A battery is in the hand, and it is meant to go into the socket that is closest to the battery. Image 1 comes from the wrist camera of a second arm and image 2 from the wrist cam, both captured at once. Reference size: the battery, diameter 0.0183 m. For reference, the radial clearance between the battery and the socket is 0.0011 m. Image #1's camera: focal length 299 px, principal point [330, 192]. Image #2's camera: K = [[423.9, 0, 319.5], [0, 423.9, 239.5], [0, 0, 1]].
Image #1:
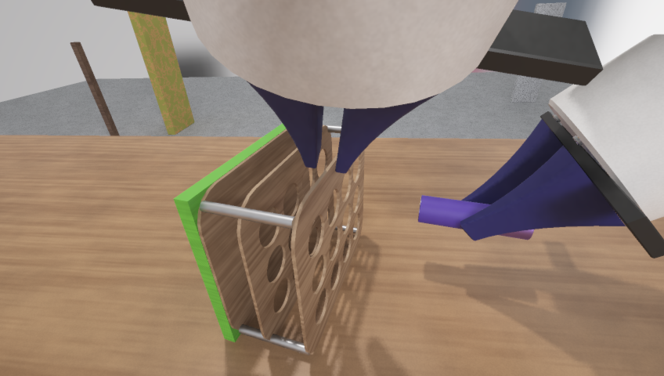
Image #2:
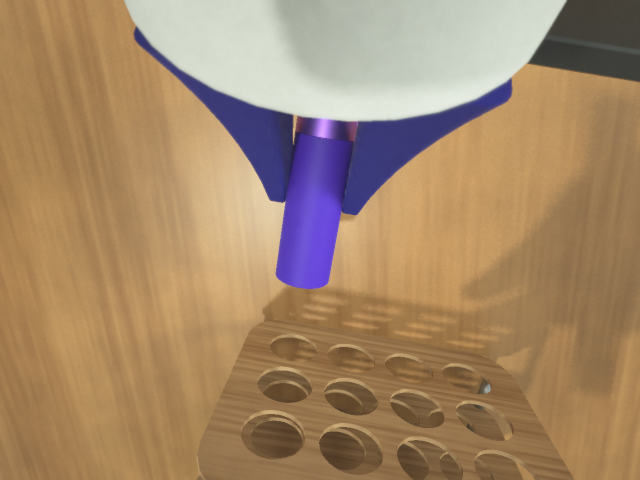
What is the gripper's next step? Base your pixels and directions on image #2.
It's lined up and straight, so push it straight in.
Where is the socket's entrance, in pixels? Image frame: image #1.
[356, 198]
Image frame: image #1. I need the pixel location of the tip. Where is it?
[419, 208]
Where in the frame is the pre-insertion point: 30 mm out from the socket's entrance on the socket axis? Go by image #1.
[399, 205]
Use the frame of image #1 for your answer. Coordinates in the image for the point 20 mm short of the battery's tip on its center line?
[451, 213]
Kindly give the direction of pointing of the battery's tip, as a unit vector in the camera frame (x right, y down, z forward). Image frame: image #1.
[-0.94, -0.14, 0.30]
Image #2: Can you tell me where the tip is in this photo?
[302, 277]
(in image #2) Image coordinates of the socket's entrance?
[285, 383]
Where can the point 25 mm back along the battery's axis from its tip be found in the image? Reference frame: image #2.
[313, 207]
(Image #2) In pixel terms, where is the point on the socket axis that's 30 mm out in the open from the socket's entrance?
[296, 312]
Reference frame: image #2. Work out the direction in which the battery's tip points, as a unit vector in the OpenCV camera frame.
[-0.16, 0.94, 0.31]
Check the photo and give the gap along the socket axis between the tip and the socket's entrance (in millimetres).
43.4
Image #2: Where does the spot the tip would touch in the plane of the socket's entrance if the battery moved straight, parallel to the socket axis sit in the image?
[285, 383]
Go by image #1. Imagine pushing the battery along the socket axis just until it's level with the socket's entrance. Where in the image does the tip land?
[356, 199]
